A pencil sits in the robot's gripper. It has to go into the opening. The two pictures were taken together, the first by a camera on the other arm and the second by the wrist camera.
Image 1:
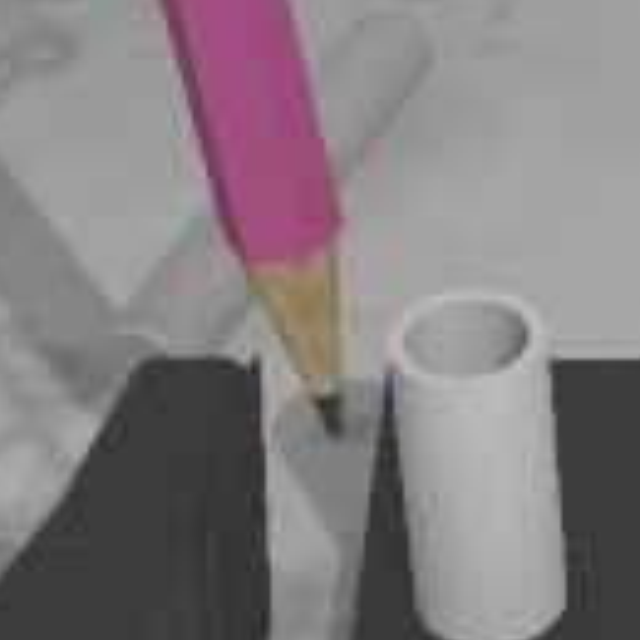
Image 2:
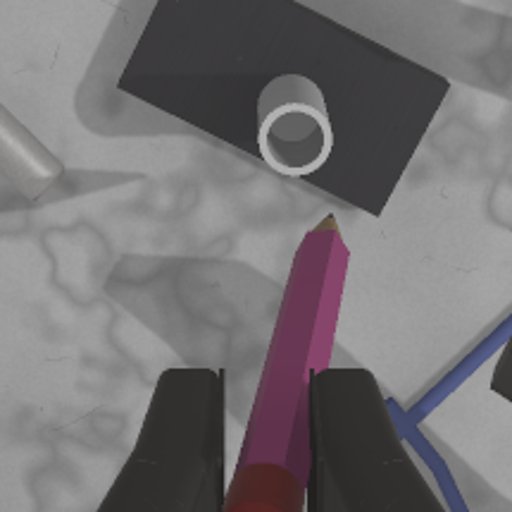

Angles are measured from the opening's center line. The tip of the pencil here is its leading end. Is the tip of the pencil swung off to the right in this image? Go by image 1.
Yes.
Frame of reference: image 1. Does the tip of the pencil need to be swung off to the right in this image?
No.
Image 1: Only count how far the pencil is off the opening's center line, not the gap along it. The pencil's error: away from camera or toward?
Toward the camera.
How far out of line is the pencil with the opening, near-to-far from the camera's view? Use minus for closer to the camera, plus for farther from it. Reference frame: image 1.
-11 mm
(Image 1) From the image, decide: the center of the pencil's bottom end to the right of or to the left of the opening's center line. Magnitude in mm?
12 mm left
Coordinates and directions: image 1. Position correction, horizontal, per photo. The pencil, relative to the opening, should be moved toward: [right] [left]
Right
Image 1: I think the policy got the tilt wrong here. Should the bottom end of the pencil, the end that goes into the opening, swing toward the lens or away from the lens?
away
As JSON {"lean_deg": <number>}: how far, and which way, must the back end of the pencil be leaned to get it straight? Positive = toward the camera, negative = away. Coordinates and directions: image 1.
{"lean_deg": 6}
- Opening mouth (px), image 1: x=467, y=338
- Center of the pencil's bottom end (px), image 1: x=337, y=435
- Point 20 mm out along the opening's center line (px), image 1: x=448, y=143
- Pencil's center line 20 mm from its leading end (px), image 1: x=283, y=228
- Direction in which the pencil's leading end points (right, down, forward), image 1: [0.17, 0.86, 0.48]
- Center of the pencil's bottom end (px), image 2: x=331, y=215
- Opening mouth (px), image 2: x=295, y=139
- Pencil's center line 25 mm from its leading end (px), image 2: x=319, y=264
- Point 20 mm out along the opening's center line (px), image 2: x=298, y=165
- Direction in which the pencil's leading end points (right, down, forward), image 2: [0.13, -0.34, 0.93]
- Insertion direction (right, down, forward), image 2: [0.00, -0.27, 0.96]
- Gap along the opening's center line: 0 mm
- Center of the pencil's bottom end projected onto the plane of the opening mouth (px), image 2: x=331, y=215
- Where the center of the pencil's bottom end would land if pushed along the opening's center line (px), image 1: x=337, y=437
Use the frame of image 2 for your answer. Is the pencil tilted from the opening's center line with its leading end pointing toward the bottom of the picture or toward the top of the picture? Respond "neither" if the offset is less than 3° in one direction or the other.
Up
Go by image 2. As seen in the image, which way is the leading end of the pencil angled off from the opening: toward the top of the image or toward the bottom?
top
